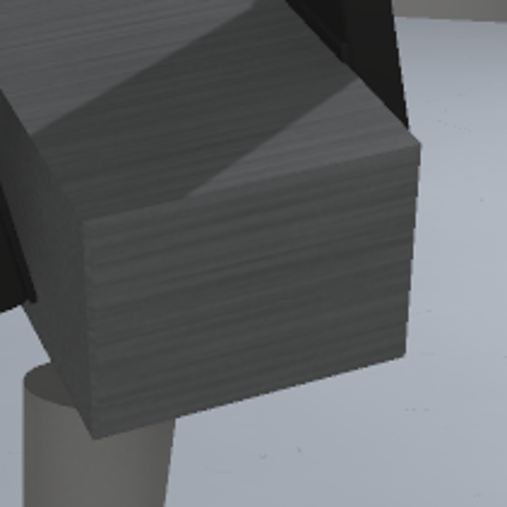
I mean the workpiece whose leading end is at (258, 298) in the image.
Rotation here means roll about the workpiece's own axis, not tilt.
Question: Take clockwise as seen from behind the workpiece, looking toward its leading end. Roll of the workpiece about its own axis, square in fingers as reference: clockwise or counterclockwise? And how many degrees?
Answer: 11° counterclockwise

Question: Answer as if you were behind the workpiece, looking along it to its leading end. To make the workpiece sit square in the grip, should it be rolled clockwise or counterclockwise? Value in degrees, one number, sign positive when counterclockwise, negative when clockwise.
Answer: -11

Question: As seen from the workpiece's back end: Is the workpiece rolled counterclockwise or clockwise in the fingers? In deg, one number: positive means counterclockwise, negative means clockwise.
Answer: 11

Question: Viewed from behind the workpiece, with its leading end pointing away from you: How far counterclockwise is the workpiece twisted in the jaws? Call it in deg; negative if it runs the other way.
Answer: 11
